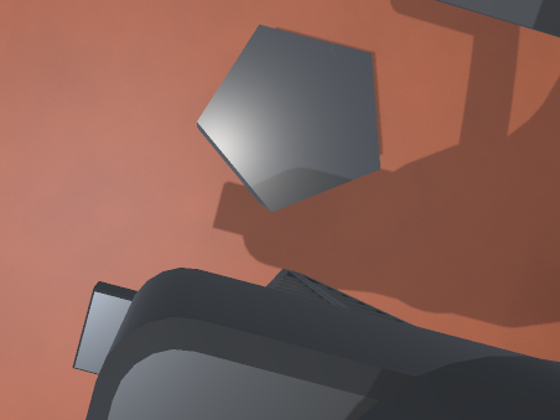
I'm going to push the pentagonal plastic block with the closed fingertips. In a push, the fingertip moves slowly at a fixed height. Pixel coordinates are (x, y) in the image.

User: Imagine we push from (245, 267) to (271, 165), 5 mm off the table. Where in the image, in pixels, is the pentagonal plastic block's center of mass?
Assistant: (287, 119)

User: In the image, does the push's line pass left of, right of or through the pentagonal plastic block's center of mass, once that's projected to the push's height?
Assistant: Through it

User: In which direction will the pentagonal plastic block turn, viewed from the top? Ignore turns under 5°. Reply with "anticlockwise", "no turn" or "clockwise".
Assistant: no turn
